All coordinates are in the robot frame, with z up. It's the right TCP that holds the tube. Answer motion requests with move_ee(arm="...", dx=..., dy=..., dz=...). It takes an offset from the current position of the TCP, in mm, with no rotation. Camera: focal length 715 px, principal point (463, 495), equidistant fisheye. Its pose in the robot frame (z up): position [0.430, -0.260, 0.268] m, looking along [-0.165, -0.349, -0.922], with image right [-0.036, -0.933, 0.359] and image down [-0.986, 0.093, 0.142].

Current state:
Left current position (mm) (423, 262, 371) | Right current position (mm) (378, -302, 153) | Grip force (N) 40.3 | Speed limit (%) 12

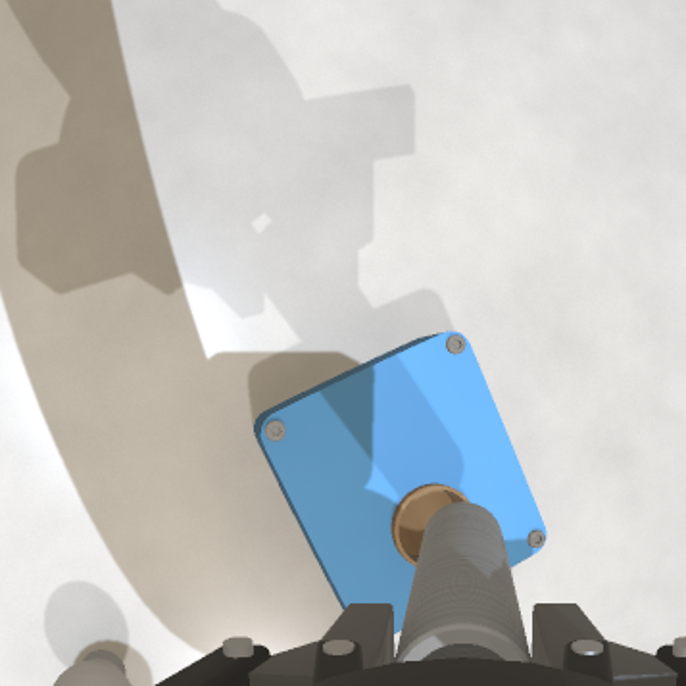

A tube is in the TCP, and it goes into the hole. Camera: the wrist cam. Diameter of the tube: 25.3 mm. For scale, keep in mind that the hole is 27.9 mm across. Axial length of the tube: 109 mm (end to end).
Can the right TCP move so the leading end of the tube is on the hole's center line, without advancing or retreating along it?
move_ee(arm="right", dx=-1, dy=0, dz=0)
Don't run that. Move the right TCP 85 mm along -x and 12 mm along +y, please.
move_ee(arm="right", dx=-85, dy=12, dz=0)
